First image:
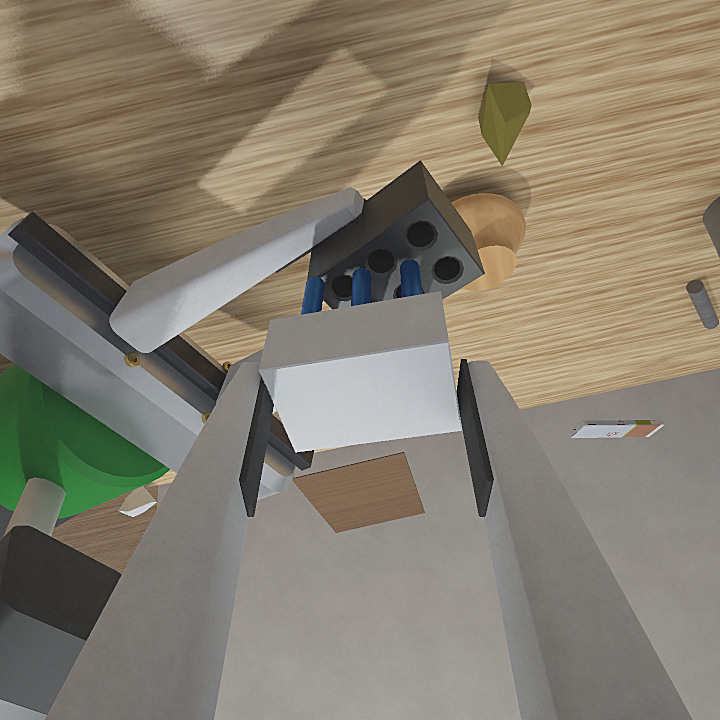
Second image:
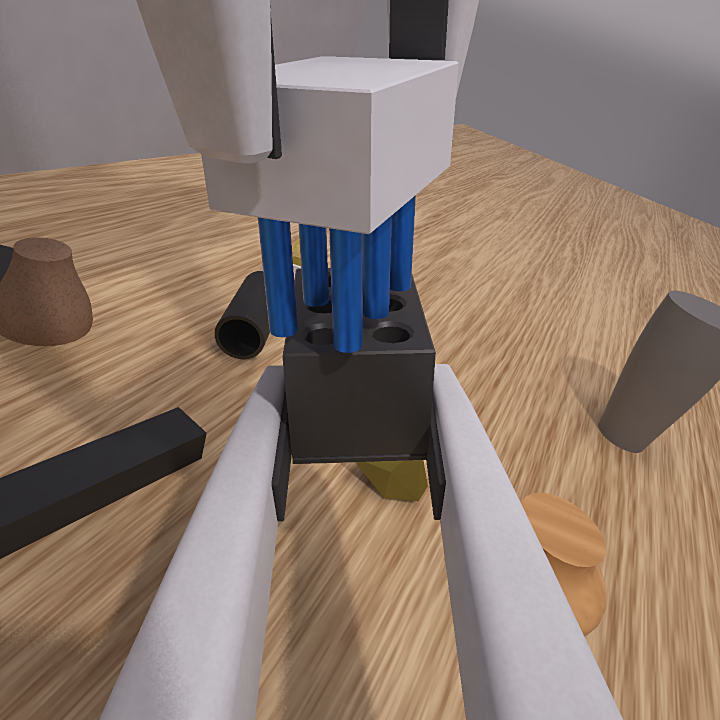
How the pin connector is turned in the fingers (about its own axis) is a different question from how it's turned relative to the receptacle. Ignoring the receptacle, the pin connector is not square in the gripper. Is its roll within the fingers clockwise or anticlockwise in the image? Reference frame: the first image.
Anticlockwise

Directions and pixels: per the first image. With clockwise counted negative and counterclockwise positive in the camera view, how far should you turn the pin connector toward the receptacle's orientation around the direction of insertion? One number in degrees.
+26°

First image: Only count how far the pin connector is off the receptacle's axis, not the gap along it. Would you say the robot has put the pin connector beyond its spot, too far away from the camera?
Yes

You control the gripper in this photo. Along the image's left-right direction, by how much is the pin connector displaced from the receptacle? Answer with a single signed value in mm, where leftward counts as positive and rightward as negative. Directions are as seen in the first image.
+7.5 mm

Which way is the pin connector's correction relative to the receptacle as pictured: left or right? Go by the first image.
Right

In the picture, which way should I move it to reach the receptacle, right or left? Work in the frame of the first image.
right
